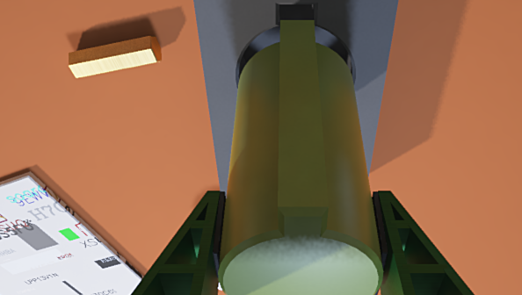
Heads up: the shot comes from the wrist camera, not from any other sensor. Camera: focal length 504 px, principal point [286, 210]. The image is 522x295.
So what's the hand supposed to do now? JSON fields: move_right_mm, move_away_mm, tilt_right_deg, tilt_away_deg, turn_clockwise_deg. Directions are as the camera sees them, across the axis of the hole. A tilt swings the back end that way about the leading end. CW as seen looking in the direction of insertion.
{"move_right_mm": 0.0, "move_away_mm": 0.4, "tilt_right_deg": 0, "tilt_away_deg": 0, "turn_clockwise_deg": 0}
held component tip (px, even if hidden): [295, 90]
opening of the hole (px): [295, 78]
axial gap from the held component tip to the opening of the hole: 7.0 mm
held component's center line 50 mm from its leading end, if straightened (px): [298, 210]
